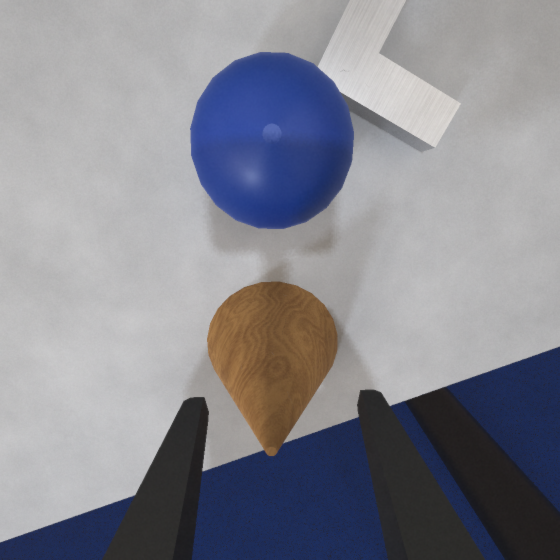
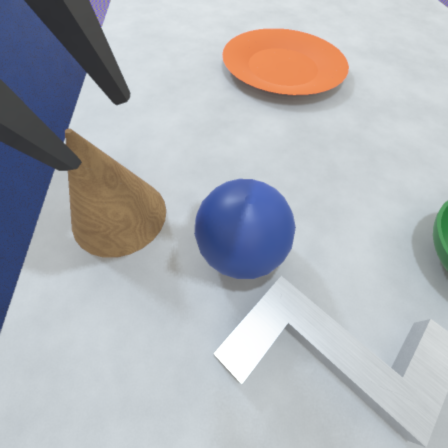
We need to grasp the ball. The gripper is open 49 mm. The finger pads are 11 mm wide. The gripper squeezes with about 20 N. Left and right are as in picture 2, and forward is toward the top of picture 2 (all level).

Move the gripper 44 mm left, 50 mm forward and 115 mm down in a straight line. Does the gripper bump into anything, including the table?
Yes
